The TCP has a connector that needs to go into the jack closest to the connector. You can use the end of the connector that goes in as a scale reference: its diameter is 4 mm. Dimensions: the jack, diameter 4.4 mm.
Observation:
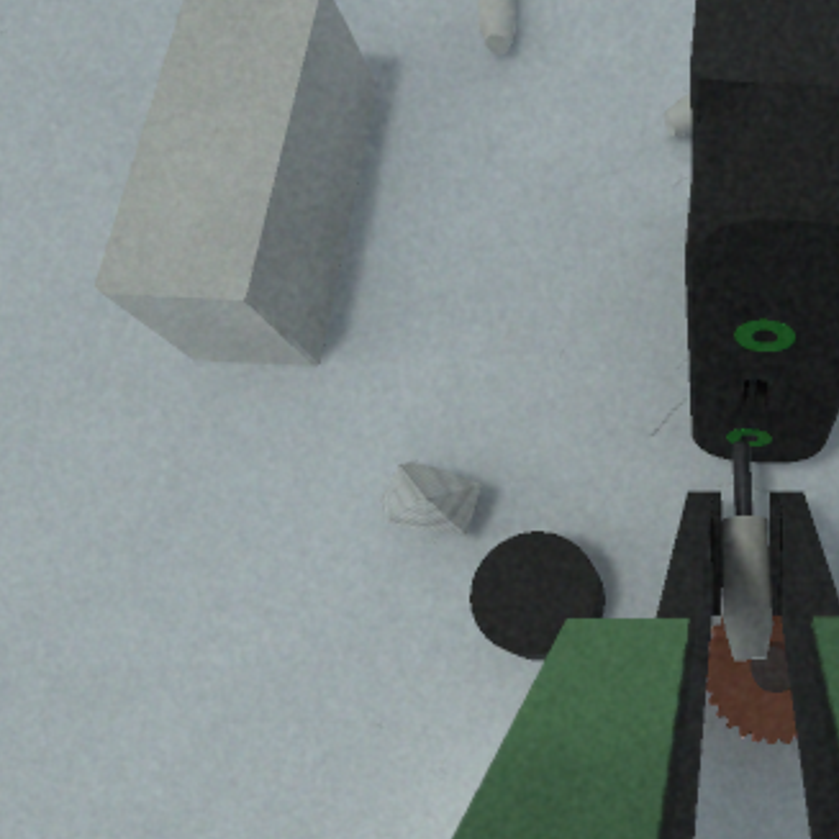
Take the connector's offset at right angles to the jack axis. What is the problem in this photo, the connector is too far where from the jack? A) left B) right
A
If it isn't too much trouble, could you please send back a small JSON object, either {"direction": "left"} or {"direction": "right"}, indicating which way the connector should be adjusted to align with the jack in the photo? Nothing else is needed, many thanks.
{"direction": "right"}
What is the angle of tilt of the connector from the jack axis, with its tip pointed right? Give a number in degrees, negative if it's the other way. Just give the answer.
-5
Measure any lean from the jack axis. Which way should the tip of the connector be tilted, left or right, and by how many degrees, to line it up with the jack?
Right, 5 degrees
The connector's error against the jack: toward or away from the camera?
Toward
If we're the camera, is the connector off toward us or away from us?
toward us
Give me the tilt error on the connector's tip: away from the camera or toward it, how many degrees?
Toward the camera, 4°
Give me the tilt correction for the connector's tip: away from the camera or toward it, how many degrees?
Away from the camera, 4°
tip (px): (740, 442)
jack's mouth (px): (749, 437)
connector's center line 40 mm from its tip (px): (748, 622)
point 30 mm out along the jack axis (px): (742, 566)
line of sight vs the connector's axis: 71°
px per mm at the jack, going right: 4.4
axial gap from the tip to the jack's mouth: 2 mm
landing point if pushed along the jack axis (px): (741, 432)
